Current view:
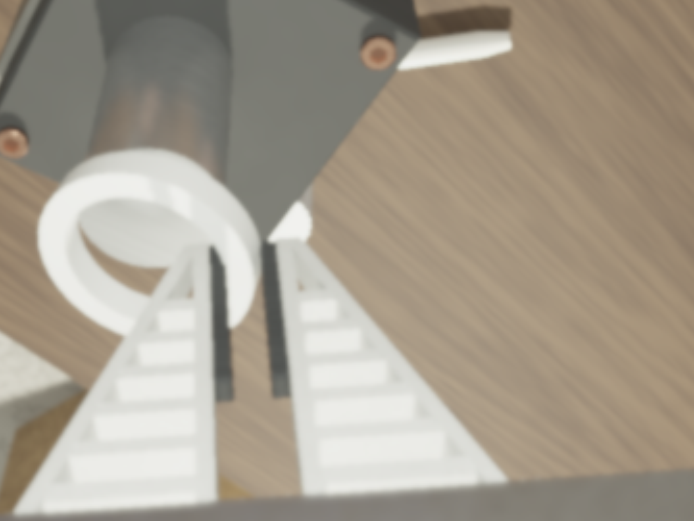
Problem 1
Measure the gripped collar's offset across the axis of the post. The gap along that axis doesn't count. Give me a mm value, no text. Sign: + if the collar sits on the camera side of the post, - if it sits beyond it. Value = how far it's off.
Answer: 4
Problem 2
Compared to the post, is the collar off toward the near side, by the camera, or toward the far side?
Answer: Toward the near side, 4 mm.
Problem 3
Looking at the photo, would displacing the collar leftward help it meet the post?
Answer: Yes
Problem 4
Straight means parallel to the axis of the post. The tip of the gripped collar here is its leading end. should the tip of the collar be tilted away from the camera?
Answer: yes
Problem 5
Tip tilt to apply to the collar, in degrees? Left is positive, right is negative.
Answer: +13°
